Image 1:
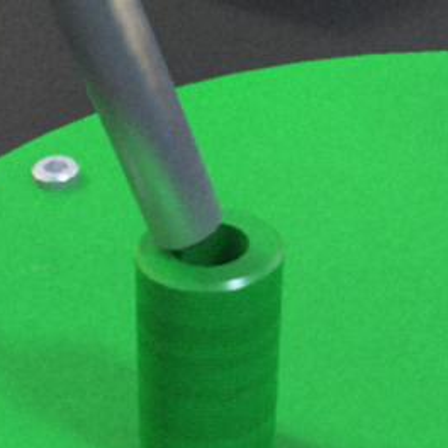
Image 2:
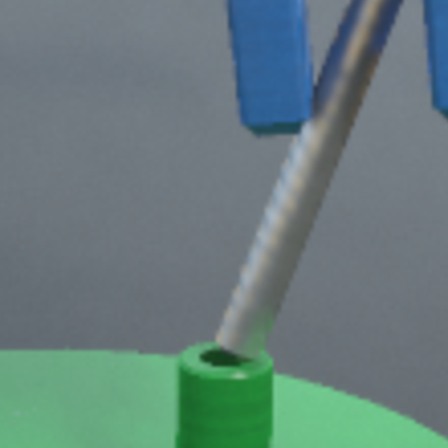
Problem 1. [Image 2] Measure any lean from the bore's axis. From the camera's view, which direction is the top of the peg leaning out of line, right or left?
Right
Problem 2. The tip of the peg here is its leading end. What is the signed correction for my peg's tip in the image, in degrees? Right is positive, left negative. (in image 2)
19°
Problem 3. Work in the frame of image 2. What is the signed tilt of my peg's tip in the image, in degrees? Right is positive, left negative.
-19°
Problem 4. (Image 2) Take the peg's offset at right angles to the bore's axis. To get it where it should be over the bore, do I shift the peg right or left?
left
